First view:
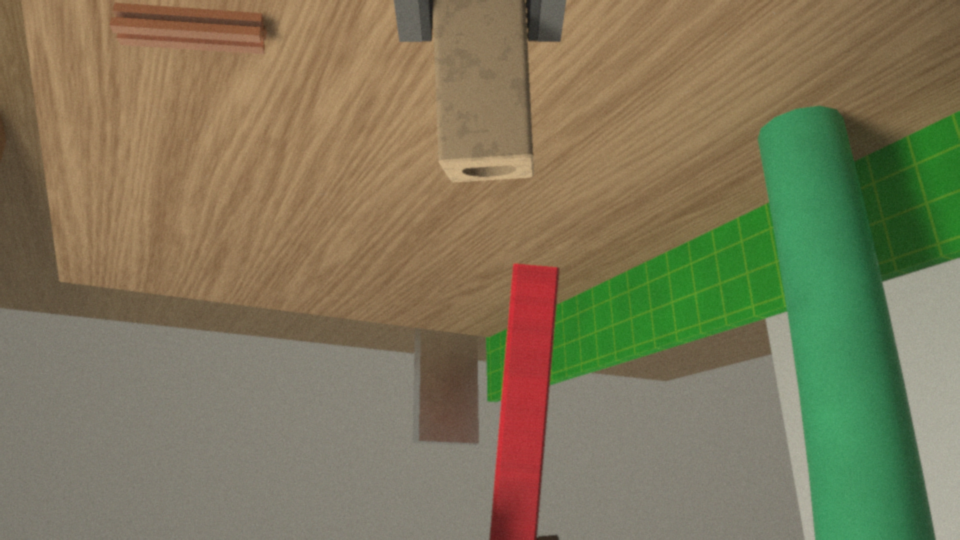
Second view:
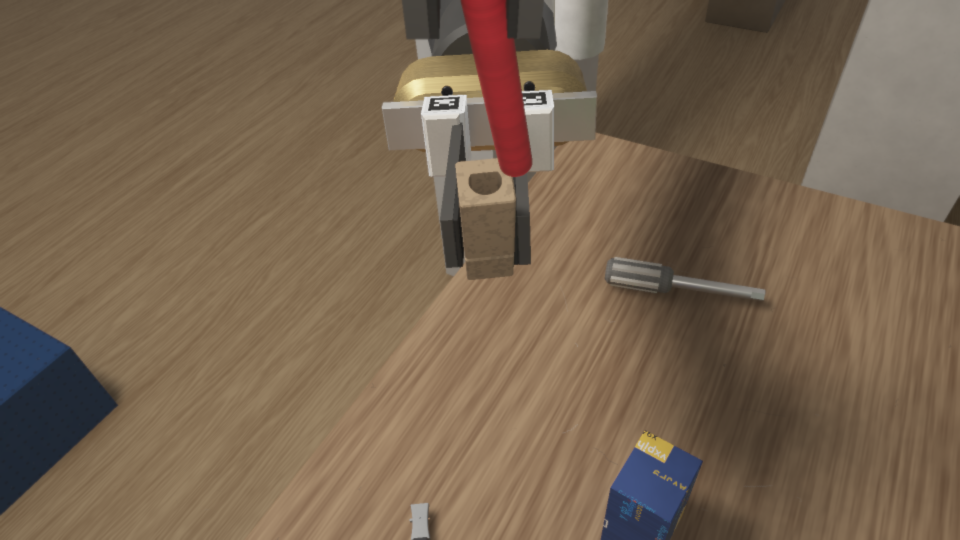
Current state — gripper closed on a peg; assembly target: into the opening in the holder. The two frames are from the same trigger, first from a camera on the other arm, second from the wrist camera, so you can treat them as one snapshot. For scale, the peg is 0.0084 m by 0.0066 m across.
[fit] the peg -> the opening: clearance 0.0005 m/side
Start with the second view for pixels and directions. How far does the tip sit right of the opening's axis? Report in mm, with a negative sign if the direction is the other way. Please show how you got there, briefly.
Tip at (515, 162), opening at (485, 181)
Gap along the axis ≈ 16.3 mm
Pushed straight in, it lands at (514, 199)
Its miss has a component of 29.4 px right
Scale that way ≈ 3.65 px/mm
Offset = 29.4 / 3.65 = 8.1 mm
=> 8.1

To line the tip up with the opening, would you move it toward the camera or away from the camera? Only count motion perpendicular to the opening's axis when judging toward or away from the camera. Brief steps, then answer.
The second view: tip at (515, 162), opening at (485, 181)
The first view: tip at (536, 265), opening at (488, 170)
Let g be the gap along the axis, d the offset away from the second view's camera, and s the offset to the right in the second view
s ≈ 8.0 mm
In the second view it looks 4.2 mm out along the axis: 0.59 g + 0.81 d - 0.03 s = 4.2
In the first view it looks 17.3 mm out along the axis: 0.97 g - 0.23 d + 0.01 s = 17.3
Solving: g = 16.2 mm, d = -6.4 mm
=> away

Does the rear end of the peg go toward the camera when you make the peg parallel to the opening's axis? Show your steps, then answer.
If it were straight, the peg would be seen about 37° from end-on
It's seen about 35° from end-on
Its rear end leans 37 - 35 = 2° toward the camera, so its tip points away from the camera
=> no
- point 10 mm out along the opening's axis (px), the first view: (491, 228)
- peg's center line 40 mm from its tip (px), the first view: (517, 489)
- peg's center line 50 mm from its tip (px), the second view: (485, 7)
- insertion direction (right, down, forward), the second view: [0.03, 0.47, 0.88]
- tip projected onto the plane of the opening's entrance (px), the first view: (531, 177)
